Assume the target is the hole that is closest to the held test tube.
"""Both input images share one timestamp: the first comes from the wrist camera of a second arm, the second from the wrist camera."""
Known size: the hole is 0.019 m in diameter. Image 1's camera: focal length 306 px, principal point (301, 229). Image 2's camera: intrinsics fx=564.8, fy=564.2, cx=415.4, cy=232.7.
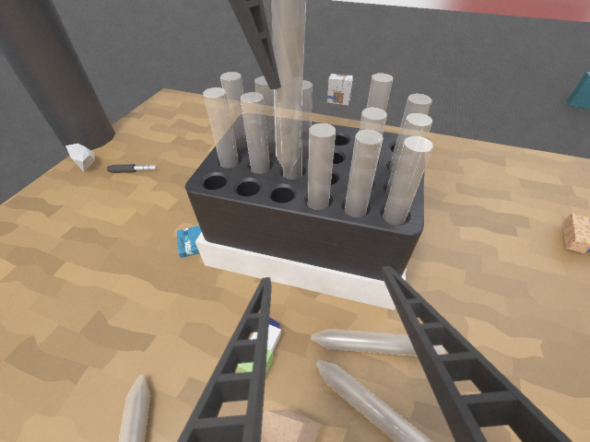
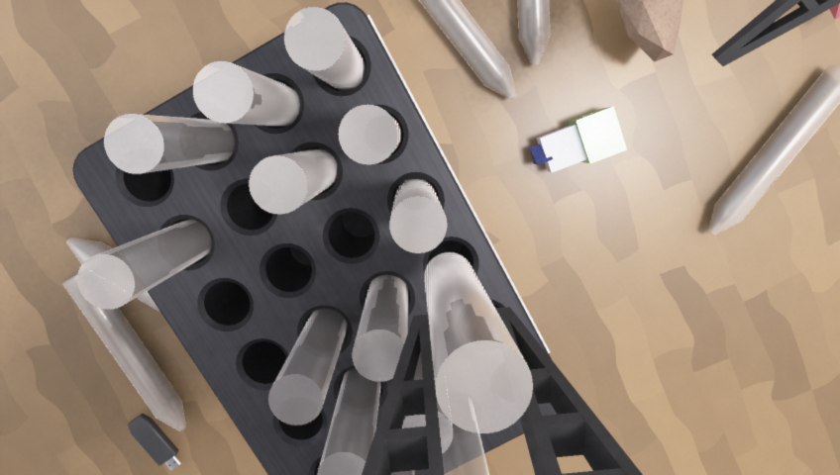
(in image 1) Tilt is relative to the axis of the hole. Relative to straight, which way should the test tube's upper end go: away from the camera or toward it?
Its upper end should go away from the camera.
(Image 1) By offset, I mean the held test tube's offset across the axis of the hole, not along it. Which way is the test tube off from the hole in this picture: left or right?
right
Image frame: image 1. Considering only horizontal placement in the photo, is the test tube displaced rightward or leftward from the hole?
It's displaced rightward.
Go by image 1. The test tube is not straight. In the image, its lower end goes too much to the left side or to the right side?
left
